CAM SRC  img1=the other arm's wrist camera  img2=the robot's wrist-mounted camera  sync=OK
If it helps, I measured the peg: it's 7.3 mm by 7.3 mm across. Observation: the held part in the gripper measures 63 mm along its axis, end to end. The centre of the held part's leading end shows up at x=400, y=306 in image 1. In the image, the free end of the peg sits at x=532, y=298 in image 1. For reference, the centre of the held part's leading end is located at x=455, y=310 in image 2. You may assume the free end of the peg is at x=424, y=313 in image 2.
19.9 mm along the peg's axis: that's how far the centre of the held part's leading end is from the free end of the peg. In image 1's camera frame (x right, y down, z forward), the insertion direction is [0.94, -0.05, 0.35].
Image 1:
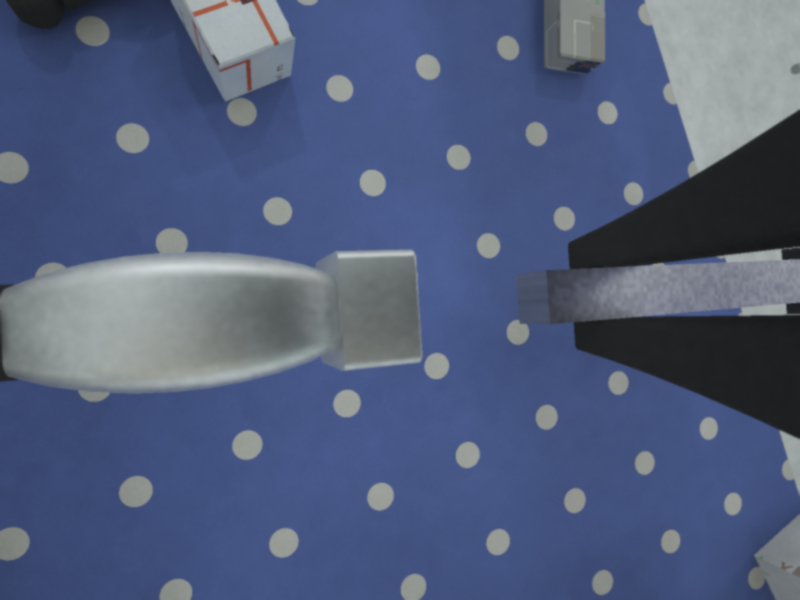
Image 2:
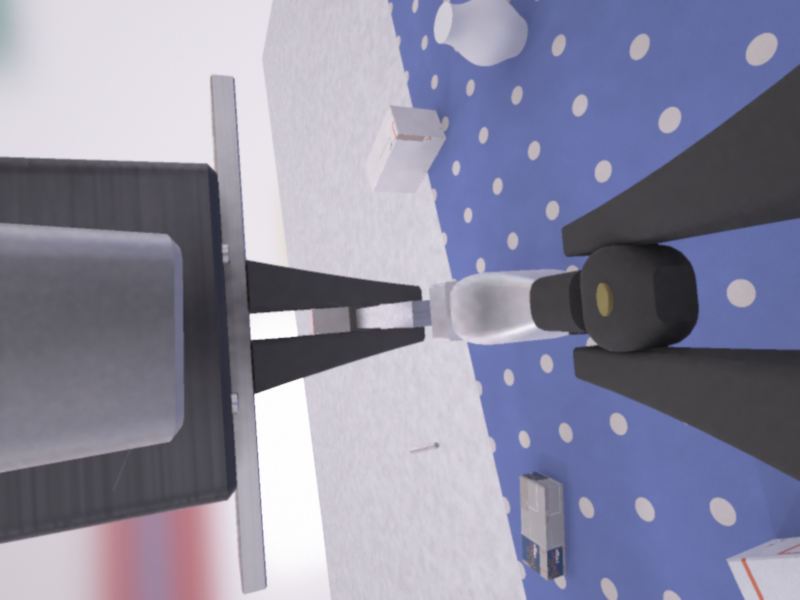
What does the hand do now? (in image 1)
It's lined up and straight, so slide it straight on.
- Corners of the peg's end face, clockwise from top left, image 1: x=515, y=274, x=546, y=270, x=550, y=324, x=519, y=323
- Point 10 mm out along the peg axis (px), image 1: x=469, y=302
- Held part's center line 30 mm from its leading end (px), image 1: x=137, y=324
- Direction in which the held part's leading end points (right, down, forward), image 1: [0.94, -0.05, 0.35]
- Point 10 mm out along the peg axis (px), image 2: x=438, y=312
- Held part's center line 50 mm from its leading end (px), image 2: x=601, y=299
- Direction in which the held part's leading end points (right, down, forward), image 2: [-0.33, 0.07, 0.94]
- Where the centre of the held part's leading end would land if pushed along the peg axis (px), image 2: x=424, y=313
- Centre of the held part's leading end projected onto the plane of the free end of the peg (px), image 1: x=532, y=298

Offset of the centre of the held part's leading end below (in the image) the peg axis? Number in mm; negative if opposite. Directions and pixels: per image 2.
0.0
